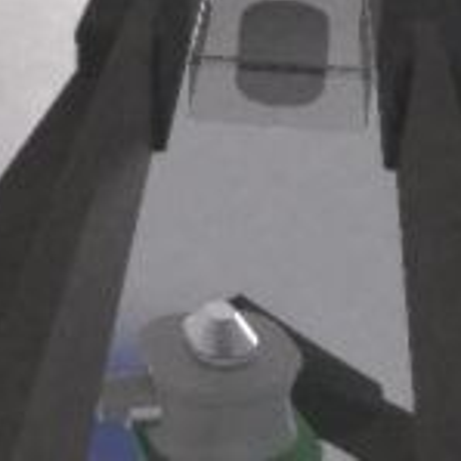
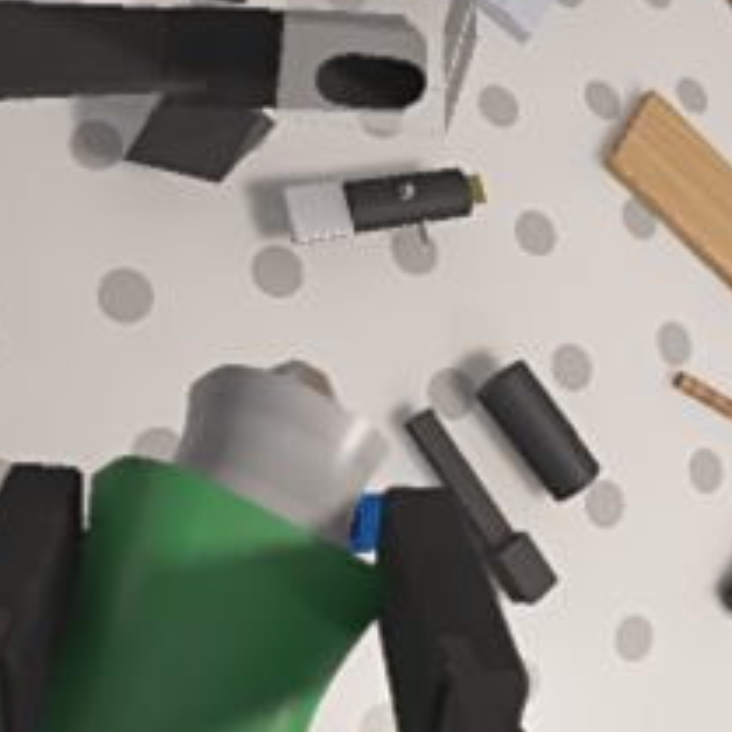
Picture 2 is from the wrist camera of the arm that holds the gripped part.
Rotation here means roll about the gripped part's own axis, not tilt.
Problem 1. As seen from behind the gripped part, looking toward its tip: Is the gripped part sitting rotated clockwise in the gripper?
Yes
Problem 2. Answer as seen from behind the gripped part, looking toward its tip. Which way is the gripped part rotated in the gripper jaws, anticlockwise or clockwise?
Clockwise
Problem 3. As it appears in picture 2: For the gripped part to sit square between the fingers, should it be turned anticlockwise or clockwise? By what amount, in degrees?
23° anticlockwise
